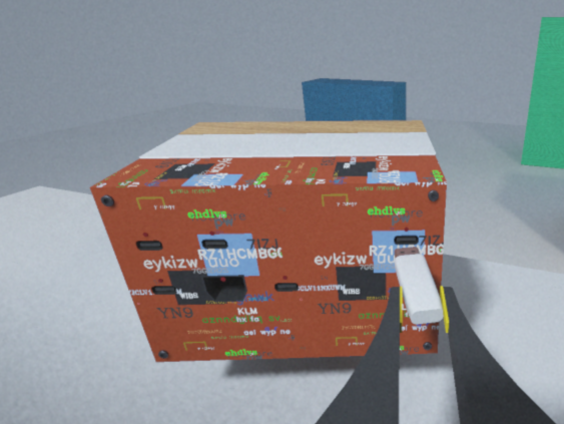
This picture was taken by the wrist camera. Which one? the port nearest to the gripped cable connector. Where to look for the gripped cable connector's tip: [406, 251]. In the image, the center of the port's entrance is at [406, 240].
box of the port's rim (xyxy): [393, 235, 418, 245]
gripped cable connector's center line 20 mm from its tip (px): [415, 280]
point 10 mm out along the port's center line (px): [407, 250]
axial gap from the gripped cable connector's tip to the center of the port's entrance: 11.1 mm
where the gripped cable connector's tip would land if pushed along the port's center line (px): [404, 239]

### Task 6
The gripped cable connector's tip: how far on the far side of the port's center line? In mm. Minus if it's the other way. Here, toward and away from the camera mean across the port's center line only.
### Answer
-0.3

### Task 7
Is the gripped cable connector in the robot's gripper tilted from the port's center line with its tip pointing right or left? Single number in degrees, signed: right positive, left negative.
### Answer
-6.5

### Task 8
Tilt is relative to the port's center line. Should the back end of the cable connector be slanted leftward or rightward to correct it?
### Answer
It should be slanted leftward.

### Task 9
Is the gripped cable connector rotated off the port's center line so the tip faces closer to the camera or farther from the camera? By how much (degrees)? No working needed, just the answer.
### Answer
9.0° closer

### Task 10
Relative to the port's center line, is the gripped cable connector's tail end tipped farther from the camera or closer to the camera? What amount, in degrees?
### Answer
9.0° farther

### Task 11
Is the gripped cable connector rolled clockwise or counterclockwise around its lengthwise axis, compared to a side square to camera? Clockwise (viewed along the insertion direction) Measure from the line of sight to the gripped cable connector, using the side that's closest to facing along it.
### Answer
clockwise
